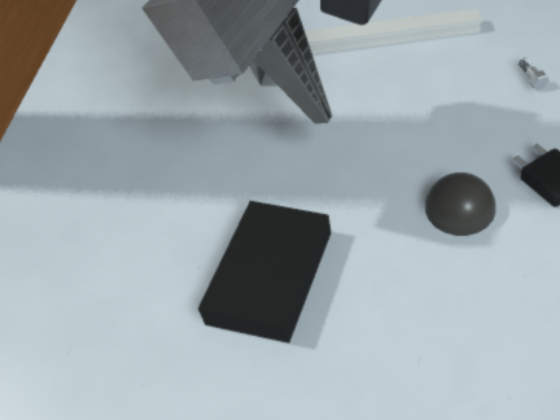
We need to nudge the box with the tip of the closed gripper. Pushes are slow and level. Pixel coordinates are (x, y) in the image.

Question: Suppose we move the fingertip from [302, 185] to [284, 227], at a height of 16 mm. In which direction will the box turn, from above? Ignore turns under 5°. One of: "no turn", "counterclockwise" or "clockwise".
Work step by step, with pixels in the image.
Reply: In the image, it goes mostly down.
The center of mass is at [268, 268]. Projected to the push's height, it's at [267, 264].
The push's line passes through the center of mass.
Pushing down, through the center of mass, slides it with almost no turn.
Answer: no turn
